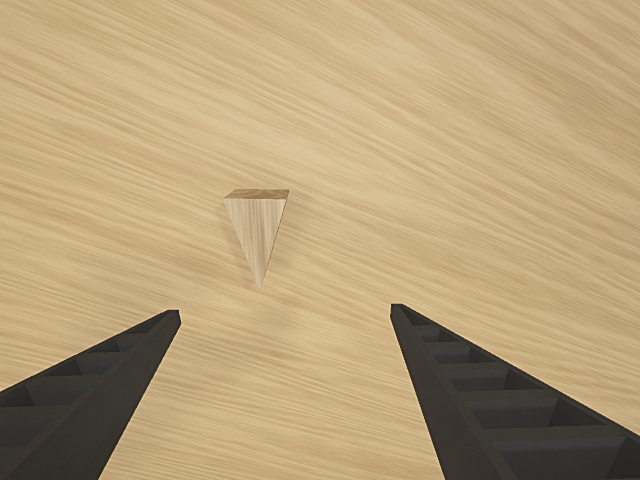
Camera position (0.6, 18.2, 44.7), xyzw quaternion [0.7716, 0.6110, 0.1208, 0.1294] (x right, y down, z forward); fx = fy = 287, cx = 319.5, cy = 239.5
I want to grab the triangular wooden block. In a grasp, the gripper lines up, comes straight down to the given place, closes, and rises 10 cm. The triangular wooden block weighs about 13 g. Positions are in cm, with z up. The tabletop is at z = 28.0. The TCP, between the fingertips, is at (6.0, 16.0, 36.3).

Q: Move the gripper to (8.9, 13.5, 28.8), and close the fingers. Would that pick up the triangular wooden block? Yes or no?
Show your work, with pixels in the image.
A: Open fingertips: (211, 290) and (326, 287)
Their height above the table: 0.8 cm
Way in: clear.
Between the pads: nothing. They close 0.6 cm to the side of it.
Answer: No

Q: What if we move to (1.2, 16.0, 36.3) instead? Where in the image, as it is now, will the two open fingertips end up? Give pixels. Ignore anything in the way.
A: (112, 175) and (367, 171)

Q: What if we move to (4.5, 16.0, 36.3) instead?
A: (162, 278) and (384, 272)

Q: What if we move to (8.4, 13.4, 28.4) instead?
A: (208, 282) and (322, 279)

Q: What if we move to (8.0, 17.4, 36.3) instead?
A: (237, 353) and (434, 347)
